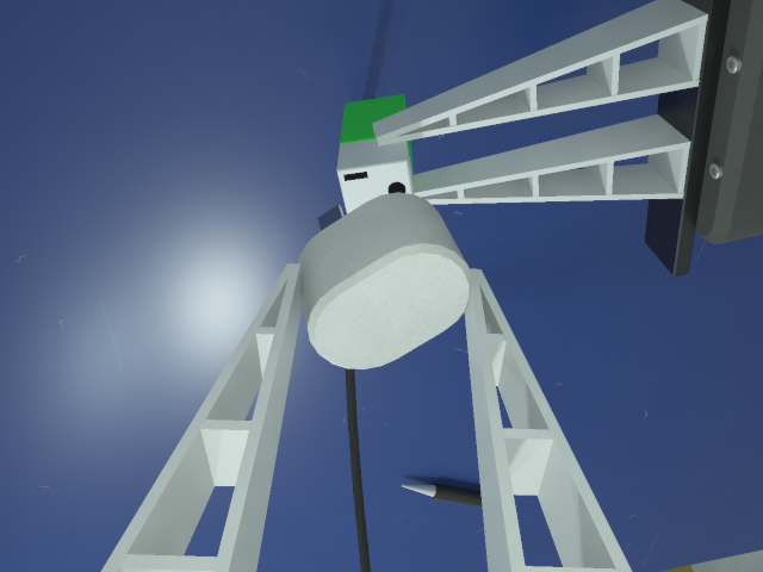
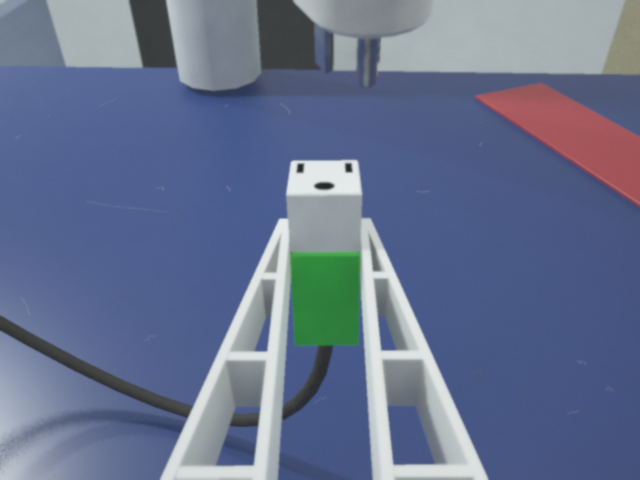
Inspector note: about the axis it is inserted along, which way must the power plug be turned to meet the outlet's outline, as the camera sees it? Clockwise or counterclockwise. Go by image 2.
clockwise
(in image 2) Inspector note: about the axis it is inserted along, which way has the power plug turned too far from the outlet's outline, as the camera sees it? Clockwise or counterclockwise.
counterclockwise
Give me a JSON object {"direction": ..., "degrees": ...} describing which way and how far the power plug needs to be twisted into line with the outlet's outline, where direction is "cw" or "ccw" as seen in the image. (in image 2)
{"direction": "cw", "degrees": 21.5}
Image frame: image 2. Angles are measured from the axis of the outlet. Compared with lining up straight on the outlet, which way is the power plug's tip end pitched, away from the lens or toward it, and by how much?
Away from the lens, 12.3°
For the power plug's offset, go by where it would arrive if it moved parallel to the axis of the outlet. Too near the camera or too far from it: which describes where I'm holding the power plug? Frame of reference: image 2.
Too far from it.
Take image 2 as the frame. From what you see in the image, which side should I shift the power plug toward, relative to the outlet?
The left
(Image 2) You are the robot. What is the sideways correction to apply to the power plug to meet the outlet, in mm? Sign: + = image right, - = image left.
-7.7 mm
